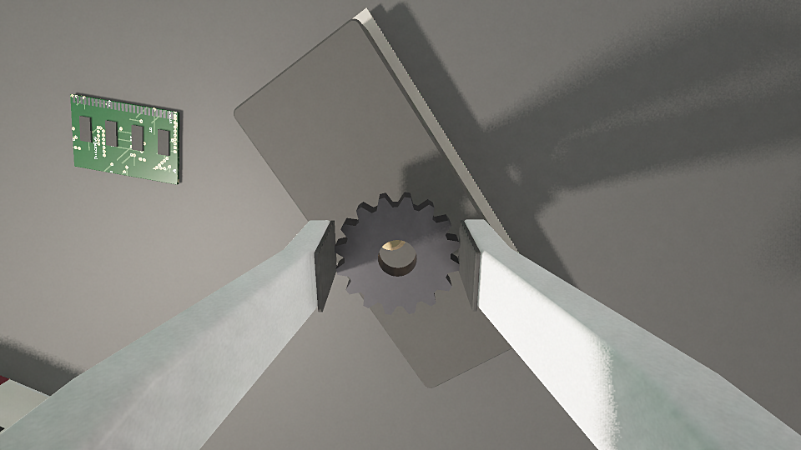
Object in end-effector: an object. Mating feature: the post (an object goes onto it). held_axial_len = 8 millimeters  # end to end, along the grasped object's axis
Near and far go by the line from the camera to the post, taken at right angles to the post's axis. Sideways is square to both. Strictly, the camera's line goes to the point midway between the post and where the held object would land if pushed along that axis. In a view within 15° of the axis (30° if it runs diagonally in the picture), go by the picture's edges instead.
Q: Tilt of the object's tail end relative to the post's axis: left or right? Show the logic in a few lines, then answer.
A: Leading end at (397, 250)
10 mm back along its center line: (397, 260)
If it were straight, that would be at (394, 259)
The difference has a component of 3.0 px right
At about 2.88 px/mm, that's 3.0 / 2.88 = 1.0 mm
Its tail end leans asin(1.0 / 10) = 6° that way, so its leading end points left
Final answer: Right
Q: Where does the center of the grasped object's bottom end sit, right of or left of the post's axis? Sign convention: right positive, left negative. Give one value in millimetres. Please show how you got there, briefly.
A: Leading end at (397, 250), post at (390, 236)
Gap along the axis ≈ 14.9 mm
Pushed straight on, it lands at (401, 239)
Its miss has a component of 11.5 px right
Scale that way ≈ 2.47 px/mm
Offset = 11.5 / 2.47 = 4.7 mm
Final answer: 4.7
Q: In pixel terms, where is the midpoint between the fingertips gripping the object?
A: (397, 244)
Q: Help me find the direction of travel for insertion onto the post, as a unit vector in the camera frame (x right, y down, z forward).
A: [0.11, -0.25, 0.96]
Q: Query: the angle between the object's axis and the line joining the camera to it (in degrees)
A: 20
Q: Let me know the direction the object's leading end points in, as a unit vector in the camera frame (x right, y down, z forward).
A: [0.01, -0.29, 0.96]
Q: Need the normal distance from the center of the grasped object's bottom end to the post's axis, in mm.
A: 4.7
